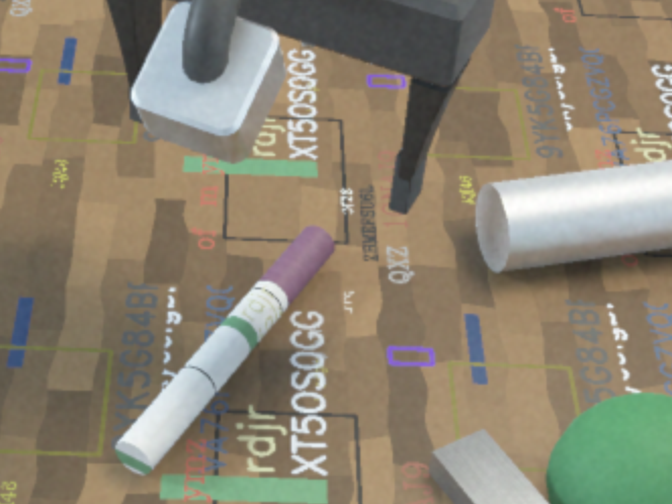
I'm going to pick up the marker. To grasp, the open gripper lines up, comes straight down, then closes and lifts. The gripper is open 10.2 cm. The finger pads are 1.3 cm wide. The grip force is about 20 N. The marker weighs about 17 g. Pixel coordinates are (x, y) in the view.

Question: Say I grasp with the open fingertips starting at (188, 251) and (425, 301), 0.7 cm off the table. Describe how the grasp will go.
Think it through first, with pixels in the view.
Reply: Way in: clear.
The fingers overlap it by 0.9 cm from their tips.
Width at the pads: 2.1 cm
Once gripped, the pads press on it head-on.
Weight: about 17 g
Center of mass: (233, 340), 4.7 cm horizontally from the middle of where it's gripped
The pads can hold that.
Answer: It's held firmly, and lifts cleanly.
